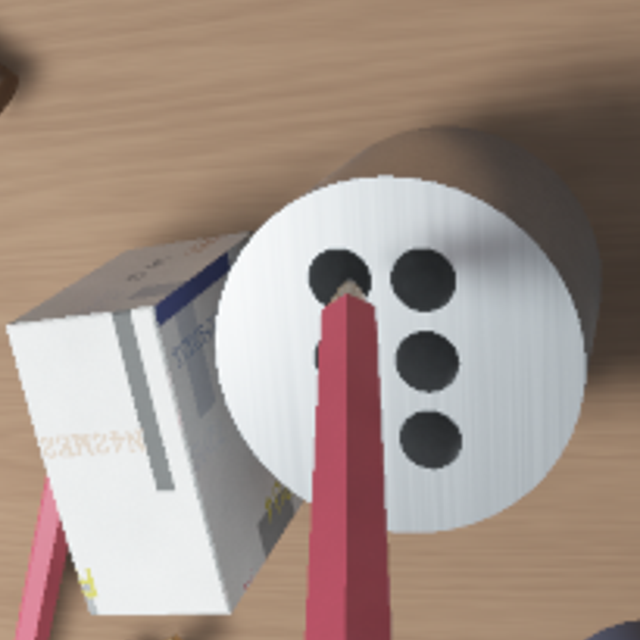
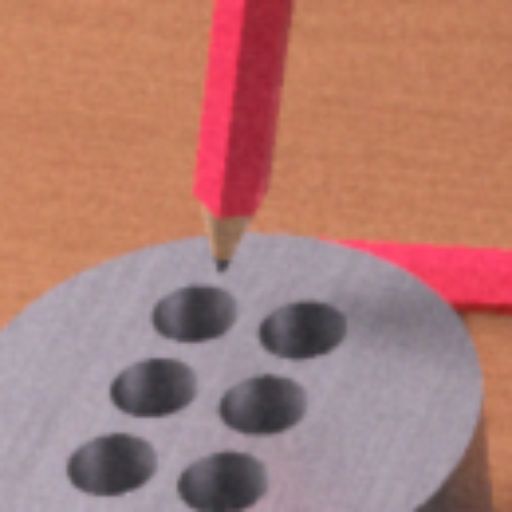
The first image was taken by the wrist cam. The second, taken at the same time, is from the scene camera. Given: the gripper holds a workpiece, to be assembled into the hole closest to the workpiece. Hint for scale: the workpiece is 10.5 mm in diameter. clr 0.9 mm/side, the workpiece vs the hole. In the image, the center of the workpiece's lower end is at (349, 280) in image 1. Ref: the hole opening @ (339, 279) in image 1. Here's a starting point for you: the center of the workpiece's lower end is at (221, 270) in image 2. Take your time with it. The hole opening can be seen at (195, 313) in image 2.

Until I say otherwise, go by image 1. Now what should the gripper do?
Swing the workpiece's tail end 14 degrees left and 7 degrees up in the image, pivoting on its leading end. Shift the workpiece 3.7 mm left and 2.2 mm down in the image. Then push it straight in.
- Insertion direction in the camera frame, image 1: [0.25, -0.27, 0.93]
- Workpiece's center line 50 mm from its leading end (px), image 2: (250, 33)
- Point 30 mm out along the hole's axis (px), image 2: (172, 145)
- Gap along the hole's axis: 6.9 mm
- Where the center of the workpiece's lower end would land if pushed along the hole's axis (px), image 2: (226, 308)
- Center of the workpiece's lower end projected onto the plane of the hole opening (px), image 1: (358, 269)
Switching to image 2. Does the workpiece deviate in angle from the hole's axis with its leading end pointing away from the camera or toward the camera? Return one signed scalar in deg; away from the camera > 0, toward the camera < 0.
13
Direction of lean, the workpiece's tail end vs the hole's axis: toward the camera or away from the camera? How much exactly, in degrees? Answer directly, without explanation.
Toward, 13 degrees
